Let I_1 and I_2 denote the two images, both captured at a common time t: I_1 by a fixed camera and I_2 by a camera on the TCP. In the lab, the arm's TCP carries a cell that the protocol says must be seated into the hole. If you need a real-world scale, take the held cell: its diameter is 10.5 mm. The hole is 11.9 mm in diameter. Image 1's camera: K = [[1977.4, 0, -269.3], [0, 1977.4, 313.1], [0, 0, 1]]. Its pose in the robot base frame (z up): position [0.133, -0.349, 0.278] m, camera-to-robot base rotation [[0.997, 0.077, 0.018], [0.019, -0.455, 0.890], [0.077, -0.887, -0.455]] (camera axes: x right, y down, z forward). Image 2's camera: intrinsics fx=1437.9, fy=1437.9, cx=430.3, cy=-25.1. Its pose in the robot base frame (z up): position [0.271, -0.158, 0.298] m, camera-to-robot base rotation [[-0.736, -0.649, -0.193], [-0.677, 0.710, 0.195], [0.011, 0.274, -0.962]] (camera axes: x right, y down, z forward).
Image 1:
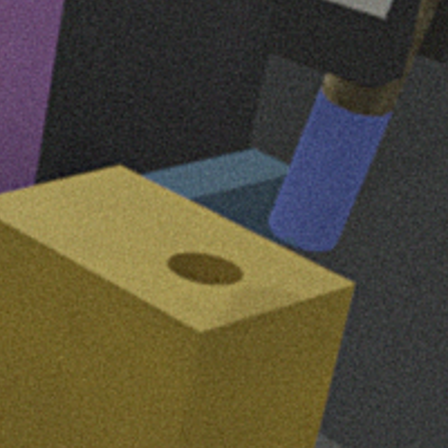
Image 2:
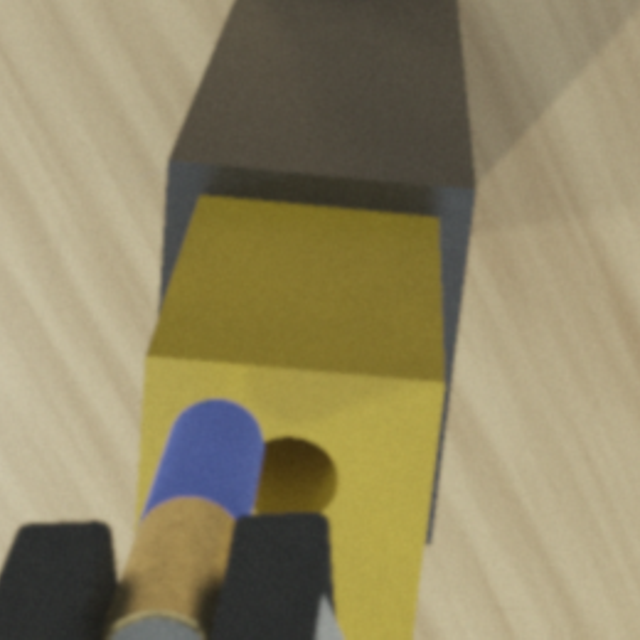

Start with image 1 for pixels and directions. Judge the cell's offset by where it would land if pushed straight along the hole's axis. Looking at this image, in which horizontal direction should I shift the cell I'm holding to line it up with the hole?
To the left.
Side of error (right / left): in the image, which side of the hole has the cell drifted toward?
Right
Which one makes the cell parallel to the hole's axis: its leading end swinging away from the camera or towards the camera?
Towards
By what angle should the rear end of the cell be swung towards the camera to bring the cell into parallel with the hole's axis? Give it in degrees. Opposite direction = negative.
-6
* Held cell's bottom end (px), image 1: (301, 233)
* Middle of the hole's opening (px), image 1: (205, 268)
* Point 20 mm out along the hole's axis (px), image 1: (229, 149)
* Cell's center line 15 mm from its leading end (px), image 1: (335, 149)
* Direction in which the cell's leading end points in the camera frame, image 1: [-0.17, 0.80, 0.58]
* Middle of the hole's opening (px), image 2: (288, 479)
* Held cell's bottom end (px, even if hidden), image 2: (216, 442)
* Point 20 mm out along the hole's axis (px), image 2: (272, 595)
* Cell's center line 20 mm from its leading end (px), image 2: (193, 530)
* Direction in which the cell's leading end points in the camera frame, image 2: [-0.04, -0.10, 0.99]
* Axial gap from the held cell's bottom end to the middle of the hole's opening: 8.6 mm
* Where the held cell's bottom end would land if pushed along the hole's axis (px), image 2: (226, 399)
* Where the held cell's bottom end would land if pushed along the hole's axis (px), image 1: (290, 284)
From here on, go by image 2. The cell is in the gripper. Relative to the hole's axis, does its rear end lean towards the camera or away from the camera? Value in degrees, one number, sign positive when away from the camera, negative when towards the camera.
-10
